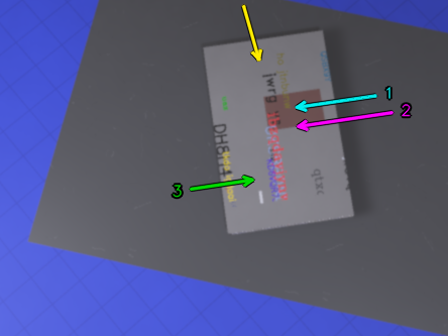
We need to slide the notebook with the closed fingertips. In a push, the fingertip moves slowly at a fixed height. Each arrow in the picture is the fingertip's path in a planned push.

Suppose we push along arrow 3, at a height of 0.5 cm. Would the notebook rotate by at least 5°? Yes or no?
Yes

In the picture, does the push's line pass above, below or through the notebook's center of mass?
Below it

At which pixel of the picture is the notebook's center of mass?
[276, 131]

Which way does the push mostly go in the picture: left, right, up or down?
right

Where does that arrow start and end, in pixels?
From [191, 189] to [252, 179]
